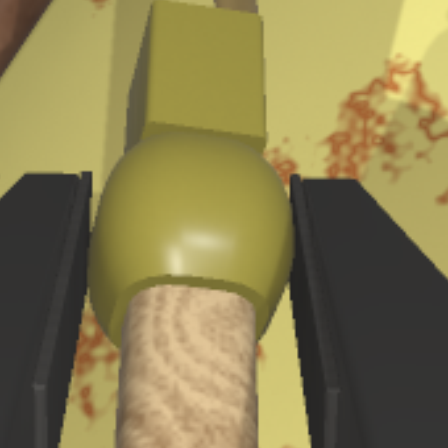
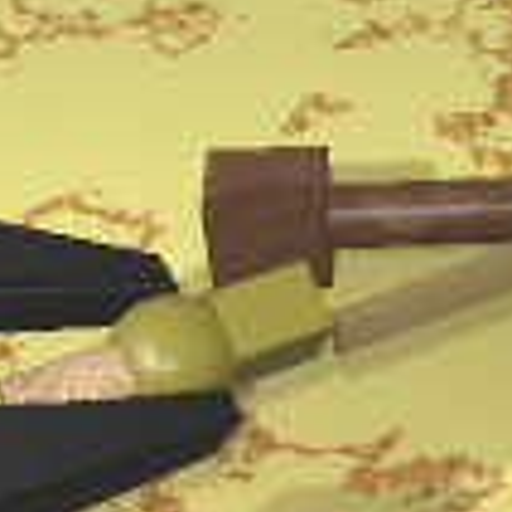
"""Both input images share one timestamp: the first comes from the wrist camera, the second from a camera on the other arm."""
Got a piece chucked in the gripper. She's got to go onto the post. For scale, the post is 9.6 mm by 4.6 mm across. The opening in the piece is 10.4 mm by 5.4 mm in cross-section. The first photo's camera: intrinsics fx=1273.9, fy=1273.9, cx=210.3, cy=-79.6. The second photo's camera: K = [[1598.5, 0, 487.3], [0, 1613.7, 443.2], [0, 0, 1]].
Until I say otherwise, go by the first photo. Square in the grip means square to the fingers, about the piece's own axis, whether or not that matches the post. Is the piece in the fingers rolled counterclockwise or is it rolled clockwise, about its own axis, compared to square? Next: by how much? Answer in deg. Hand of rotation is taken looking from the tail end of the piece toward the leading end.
clockwise, 11°
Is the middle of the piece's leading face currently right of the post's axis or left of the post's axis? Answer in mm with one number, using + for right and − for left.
-5.2
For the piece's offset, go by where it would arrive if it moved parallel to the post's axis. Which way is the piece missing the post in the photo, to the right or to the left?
It's missing it to the left.
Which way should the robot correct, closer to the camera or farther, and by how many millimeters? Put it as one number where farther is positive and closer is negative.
+2.1 mm
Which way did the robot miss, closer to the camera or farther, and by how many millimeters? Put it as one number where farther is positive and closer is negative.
-2.1 mm
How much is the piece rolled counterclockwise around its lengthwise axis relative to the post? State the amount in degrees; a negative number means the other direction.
-32
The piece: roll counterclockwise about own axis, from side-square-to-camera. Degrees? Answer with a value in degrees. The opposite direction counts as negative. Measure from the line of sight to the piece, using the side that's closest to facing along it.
-11
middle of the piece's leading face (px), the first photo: (193, 57)
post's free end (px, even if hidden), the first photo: (237, 54)
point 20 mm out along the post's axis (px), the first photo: (240, 192)
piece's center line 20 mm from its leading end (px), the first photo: (190, 199)
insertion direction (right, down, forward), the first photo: [0.00, -0.66, 0.75]
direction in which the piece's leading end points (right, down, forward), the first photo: [0.00, -0.66, 0.75]
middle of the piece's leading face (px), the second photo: (311, 309)
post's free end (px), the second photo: (335, 335)
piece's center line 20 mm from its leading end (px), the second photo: (205, 348)
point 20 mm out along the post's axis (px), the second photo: (230, 374)
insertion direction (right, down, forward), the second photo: [0.86, -0.36, 0.36]
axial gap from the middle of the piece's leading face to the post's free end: 2.3 mm
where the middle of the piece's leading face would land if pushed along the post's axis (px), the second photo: (323, 305)
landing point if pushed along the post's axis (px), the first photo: (193, 43)
